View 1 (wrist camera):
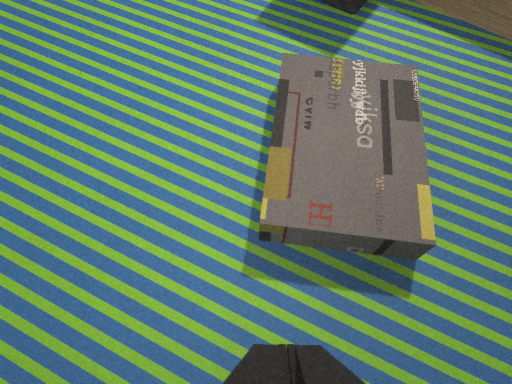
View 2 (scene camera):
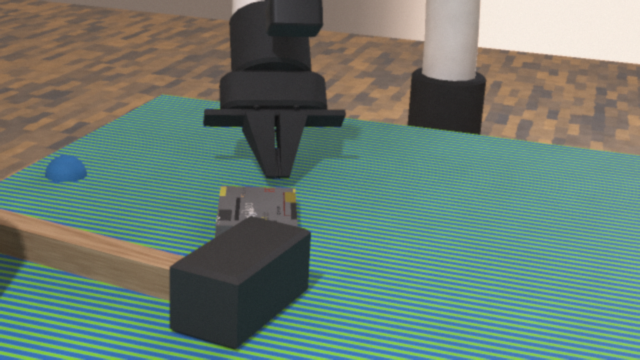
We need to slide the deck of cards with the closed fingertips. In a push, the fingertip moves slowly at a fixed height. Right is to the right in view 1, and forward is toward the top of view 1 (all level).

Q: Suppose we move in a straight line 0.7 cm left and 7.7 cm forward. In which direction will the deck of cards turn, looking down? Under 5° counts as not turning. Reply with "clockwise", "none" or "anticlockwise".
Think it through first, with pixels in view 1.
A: The push goes from (286, 352) to (262, 144).
In view 1, it goes mostly up.
The center of mass is at (343, 147). Projected to the push's height, it's at (345, 142).
The push's line passes left of the center of mass.
Pushing up, left of the center of mass, turns it clockwise.
Answer: clockwise

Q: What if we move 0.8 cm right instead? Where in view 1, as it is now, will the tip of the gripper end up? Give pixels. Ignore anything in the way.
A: (312, 352)
